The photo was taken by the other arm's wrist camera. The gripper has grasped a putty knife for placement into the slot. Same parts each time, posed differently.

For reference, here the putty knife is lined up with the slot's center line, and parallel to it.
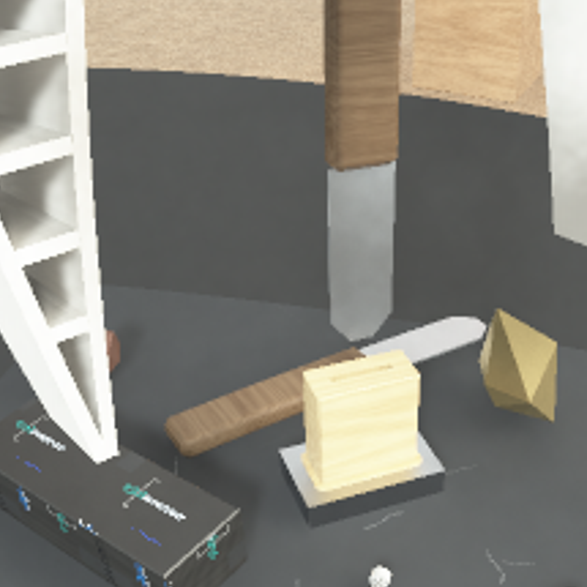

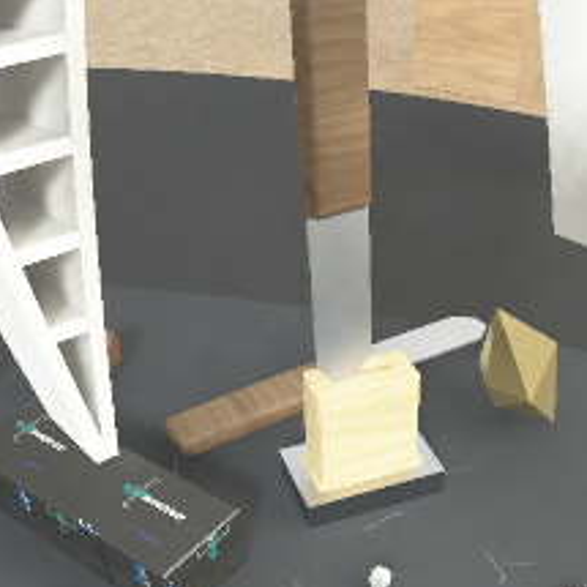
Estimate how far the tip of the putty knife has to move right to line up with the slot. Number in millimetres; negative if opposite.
5.0
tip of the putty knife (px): [345, 379]
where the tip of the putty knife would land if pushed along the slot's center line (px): [345, 380]
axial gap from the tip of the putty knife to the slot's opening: 0.2 mm

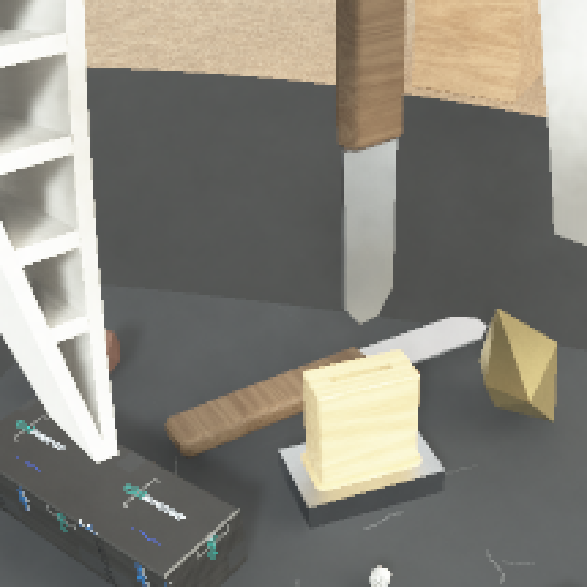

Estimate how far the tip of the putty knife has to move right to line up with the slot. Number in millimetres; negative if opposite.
-2.2
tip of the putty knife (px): [368, 319]
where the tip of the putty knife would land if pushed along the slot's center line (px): [367, 368]
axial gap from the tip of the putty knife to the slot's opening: 19.0 mm

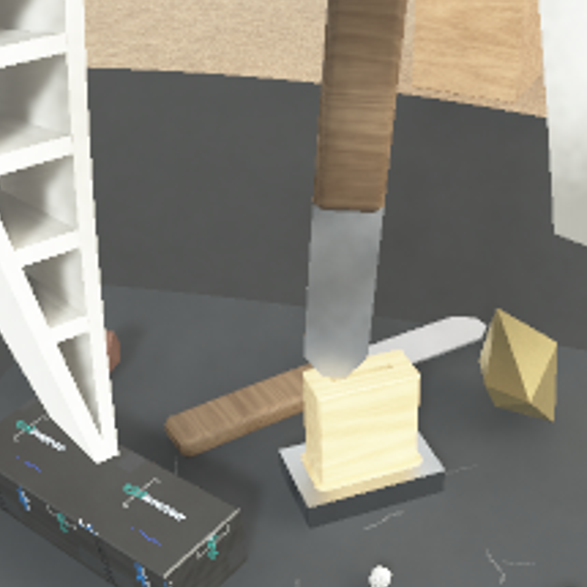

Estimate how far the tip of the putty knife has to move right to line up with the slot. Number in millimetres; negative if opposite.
8.5
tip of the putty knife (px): [334, 377]
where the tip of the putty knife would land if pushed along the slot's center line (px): [334, 382]
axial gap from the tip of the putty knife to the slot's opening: 2.1 mm

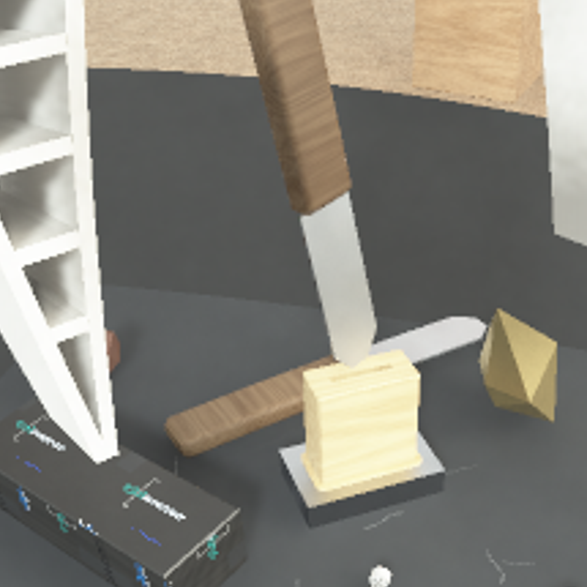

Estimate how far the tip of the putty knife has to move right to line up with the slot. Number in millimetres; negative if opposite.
0.4
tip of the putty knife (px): [359, 362]
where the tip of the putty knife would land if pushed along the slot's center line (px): [359, 363]
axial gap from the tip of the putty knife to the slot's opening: 0.7 mm

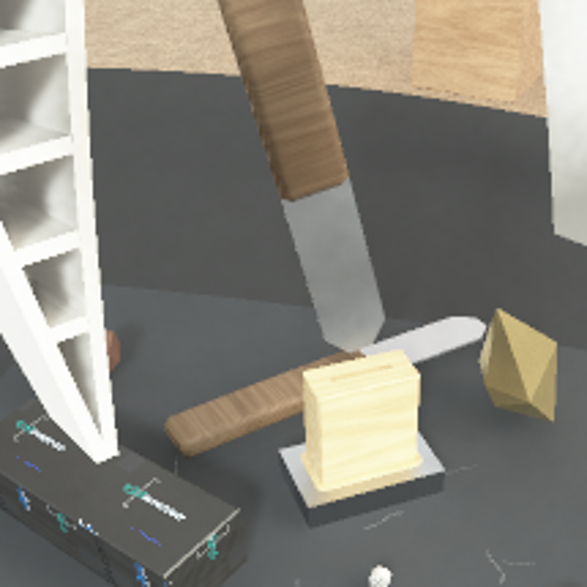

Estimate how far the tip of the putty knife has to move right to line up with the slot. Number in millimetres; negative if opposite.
0.2
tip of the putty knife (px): [360, 348]
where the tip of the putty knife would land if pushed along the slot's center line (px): [360, 373]
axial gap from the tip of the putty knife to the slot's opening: 9.6 mm

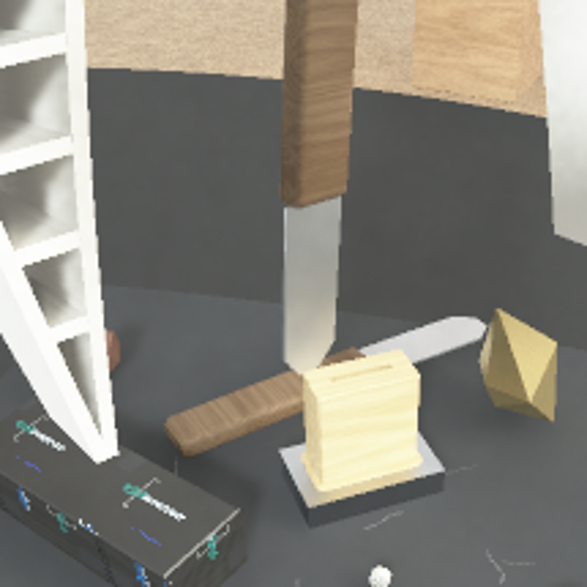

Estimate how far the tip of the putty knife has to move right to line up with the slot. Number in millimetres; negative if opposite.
16.6
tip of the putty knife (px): [308, 370]
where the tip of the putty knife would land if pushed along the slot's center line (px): [308, 380]
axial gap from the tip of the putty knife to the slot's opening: 3.8 mm
